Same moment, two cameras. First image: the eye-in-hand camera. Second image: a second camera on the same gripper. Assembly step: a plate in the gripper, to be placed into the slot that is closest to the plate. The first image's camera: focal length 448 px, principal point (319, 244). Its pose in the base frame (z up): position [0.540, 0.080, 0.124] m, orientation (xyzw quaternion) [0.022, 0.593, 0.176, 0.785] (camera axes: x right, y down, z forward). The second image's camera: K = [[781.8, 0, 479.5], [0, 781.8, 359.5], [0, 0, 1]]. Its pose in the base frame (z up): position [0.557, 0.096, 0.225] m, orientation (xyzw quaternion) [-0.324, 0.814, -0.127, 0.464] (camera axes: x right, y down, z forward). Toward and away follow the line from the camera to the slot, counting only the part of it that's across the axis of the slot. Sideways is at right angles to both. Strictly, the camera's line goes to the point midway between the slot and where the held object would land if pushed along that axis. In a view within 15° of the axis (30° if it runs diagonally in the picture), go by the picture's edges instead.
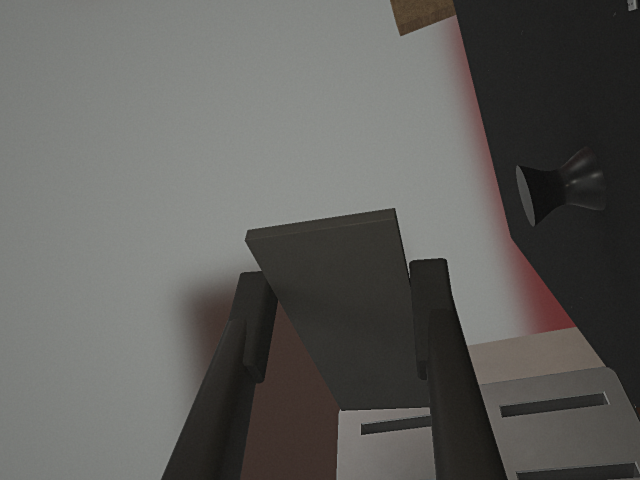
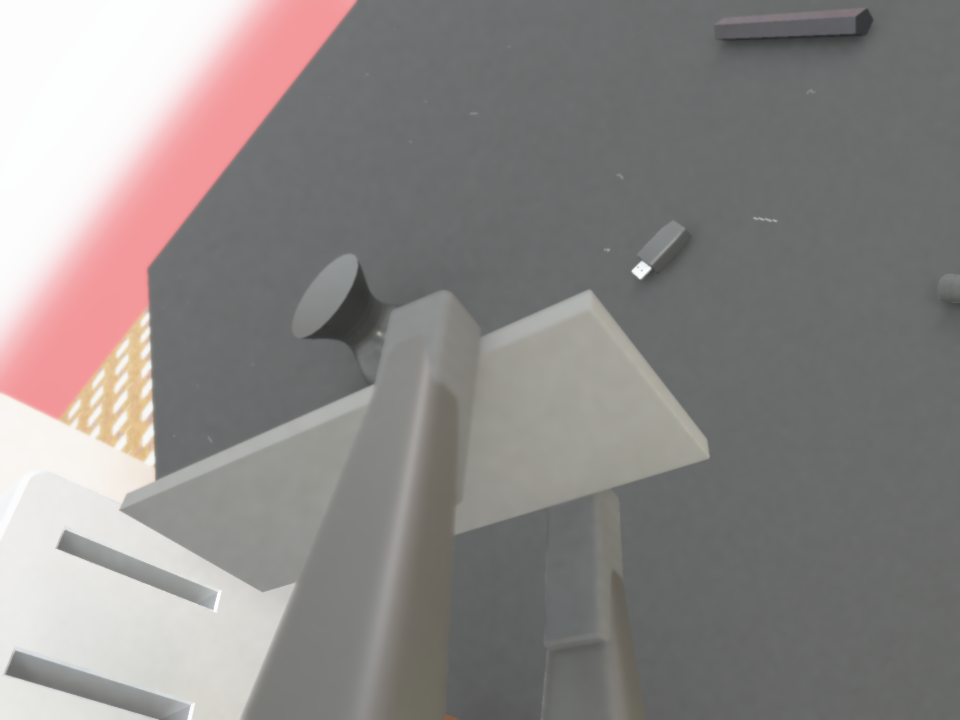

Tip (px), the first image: (387, 404)
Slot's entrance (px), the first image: (403, 423)
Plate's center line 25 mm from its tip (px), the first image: (374, 372)
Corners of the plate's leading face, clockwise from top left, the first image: (341, 402), (434, 398), (435, 407), (341, 411)
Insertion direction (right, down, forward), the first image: [0.38, 0.71, 0.59]
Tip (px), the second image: (197, 546)
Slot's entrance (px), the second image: (144, 571)
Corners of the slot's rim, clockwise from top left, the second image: (66, 528), (219, 591), (214, 609), (58, 547)
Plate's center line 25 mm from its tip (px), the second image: (289, 512)
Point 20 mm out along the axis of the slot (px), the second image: (199, 535)
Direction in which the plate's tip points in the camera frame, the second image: [-0.81, 0.34, 0.47]
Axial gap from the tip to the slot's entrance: 21.7 mm
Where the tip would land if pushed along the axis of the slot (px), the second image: (137, 585)
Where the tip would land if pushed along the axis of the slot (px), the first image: (403, 431)
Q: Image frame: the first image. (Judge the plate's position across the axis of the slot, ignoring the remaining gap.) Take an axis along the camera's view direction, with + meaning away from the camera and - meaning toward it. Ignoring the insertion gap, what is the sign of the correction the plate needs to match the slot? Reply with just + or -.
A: +
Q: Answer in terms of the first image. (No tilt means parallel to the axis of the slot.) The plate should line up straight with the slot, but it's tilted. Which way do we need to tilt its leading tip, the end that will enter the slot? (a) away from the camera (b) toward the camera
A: b
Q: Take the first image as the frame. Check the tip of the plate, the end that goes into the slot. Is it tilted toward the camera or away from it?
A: Away from it
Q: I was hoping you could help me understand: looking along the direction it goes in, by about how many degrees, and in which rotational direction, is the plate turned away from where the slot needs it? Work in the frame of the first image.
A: 2° clockwise
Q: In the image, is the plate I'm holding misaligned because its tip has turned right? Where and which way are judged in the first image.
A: No
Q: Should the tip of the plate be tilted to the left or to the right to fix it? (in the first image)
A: The tip should be tilted to the right.
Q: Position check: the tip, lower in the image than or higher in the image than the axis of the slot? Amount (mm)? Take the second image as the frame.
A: 1.6 mm lower
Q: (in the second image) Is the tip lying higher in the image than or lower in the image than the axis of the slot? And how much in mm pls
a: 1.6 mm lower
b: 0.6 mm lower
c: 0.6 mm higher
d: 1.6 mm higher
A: a
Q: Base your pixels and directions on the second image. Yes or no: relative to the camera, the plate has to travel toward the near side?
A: No
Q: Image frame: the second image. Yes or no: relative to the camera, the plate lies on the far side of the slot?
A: No
